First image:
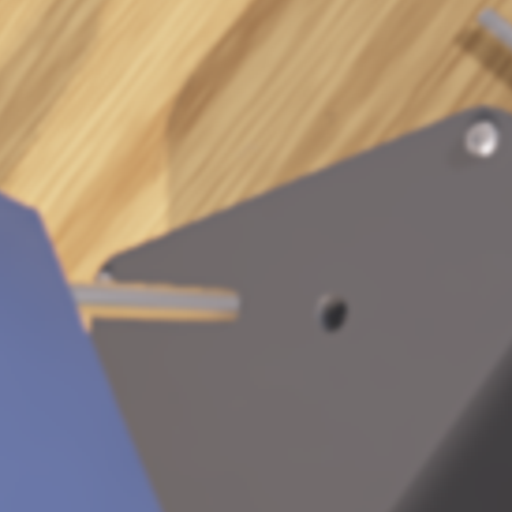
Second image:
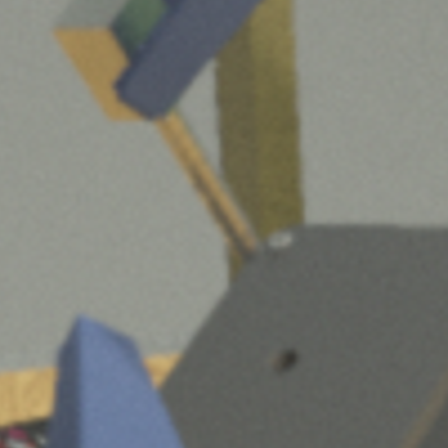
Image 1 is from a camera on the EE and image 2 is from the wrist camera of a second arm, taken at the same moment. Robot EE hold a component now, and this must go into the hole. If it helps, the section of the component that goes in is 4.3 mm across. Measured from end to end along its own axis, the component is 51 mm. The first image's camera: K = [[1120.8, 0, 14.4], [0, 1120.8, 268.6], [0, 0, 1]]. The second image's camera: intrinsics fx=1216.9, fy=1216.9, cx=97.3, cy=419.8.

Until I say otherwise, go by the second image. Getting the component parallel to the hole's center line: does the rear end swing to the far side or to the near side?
far side

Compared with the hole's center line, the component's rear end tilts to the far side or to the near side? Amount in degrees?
7 deg to the near side
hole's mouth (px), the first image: (331, 312)
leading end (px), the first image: (233, 306)
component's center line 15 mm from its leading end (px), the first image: (139, 301)
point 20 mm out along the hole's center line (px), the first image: (229, 290)
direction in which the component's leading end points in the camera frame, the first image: [0.89, 0.06, 0.46]
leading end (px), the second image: (250, 253)
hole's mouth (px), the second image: (282, 361)
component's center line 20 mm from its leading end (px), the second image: (197, 165)
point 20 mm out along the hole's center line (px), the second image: (231, 277)
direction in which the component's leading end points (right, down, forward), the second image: [0.48, 0.56, 0.67]
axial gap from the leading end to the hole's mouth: 22.4 mm
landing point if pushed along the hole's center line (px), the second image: (306, 349)
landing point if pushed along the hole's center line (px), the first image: (349, 330)

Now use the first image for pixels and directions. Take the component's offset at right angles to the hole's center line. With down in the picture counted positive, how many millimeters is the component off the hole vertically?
2.0 mm
